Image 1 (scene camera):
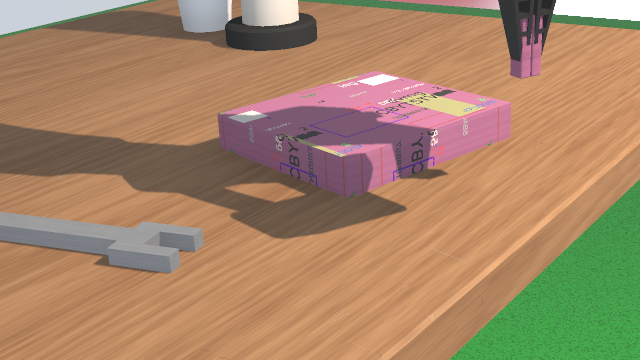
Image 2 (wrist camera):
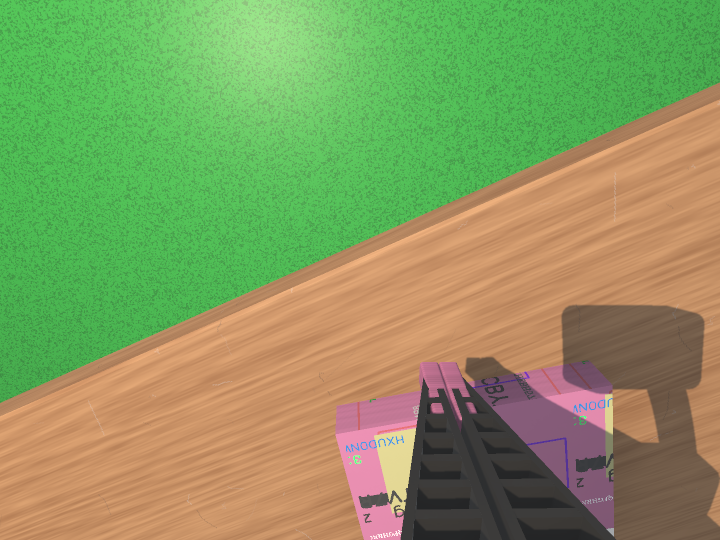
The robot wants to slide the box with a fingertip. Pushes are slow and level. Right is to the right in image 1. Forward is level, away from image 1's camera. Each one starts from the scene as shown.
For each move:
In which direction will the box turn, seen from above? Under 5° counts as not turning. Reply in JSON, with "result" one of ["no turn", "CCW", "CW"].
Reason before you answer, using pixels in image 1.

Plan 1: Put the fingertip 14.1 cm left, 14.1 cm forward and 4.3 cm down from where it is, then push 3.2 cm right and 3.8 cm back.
Center of mass: (363, 125)
Path: (283, 93) to (328, 106)
The line of the push goes through the center of mass.
That leaves almost no lever to turn it.
Answer: {"result": "no turn"}

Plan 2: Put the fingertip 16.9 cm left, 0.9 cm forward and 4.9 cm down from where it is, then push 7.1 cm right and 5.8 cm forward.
Center of mass: (363, 125)
Path: (229, 167) to (348, 130)
Looking along the push, its line passes 0.1 cm right of the center of mass.
That leaves almost no lever to turn it.
Answer: {"result": "no turn"}

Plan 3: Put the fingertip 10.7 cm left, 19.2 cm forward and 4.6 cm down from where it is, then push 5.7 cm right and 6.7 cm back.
Center of mass: (363, 125)
Path: (331, 75) to (413, 96)
Looking along the push, its line passes 5.9 cm left of the center of mass.
Pushing on the left turns it clockwise.
Answer: {"result": "CW"}

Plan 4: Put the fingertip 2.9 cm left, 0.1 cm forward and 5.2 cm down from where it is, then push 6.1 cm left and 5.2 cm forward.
Center of mass: (363, 125)
Path: (470, 166) to (360, 141)
Looking along the push, its line passes 2.0 cm left of the center of mass.
Pushing on the left turns it clockwise.
Answer: {"result": "CW"}

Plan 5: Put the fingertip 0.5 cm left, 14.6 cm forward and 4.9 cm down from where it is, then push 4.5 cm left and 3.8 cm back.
Center of mass: (363, 125)
Path: (473, 89) to (416, 107)
The line of the push goes through the center of mass.
That leaves almost no lever to turn it.
Answer: {"result": "no turn"}

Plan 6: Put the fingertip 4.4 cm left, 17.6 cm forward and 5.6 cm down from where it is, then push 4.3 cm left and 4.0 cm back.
Center of mass: (363, 125)
Path: (415, 90) to (360, 108)
Looking along the push, its line passes 4.3 cm right of the center of mass.
Pushing on the right turns it counterclockwise.
Answer: {"result": "CCW"}

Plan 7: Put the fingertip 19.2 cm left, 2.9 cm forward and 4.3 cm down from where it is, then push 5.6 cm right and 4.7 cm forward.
Center of mass: (363, 125)
Path: (192, 148) to (287, 120)
Looking along the push, its line passes 3.1 cm left of the center of mass.
Pushing on the left turns it clockwise.
Answer: {"result": "CW"}

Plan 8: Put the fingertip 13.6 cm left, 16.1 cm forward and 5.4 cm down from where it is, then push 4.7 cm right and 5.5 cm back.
Center of mass: (363, 125)
Path: (292, 99) to (358, 118)
Looking along the push, its line passes 1.7 cm left of the center of mass.
Pushing on the left turns it clockwise.
Answer: {"result": "CW"}
